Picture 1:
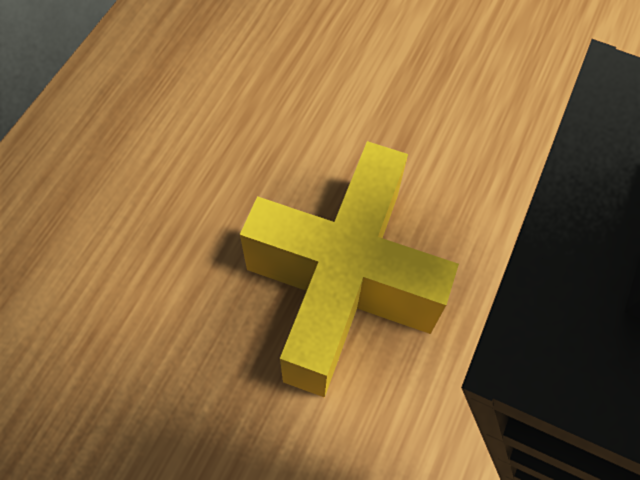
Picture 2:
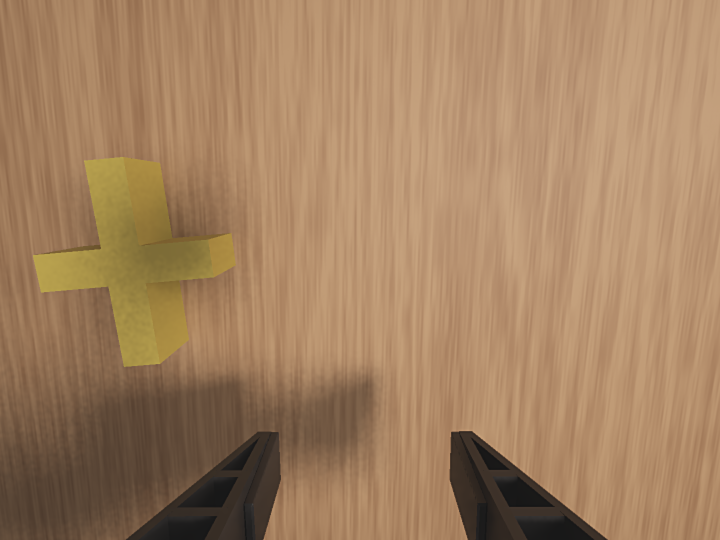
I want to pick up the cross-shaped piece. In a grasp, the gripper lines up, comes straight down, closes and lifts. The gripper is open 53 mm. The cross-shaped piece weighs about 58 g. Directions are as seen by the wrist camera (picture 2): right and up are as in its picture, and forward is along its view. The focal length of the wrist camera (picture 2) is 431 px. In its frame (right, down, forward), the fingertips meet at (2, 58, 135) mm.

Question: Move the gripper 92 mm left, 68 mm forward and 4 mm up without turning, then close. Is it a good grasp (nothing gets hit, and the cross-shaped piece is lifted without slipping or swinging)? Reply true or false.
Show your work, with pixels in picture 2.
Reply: Open fingertips: (111, 384) and (223, 383)
Their height above the table: 9 mm
Way in: clear.
Between the pads: nothing. They close 9 mm to the side of it.
Answer: false

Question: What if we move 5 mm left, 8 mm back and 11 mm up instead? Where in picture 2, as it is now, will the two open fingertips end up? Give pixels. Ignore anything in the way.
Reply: (256, 430) and (437, 430)

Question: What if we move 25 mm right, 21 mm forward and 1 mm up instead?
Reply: (359, 427) and (505, 427)

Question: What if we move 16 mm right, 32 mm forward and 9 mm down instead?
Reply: (338, 442) and (475, 441)

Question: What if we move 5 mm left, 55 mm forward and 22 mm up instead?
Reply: (291, 351) and (411, 351)

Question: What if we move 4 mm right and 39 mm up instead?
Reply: (293, 332) and (463, 331)

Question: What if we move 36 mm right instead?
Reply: (394, 455) and (564, 455)

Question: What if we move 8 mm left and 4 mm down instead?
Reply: (255, 469) and (424, 468)

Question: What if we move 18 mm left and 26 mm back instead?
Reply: (189, 499) and (398, 498)
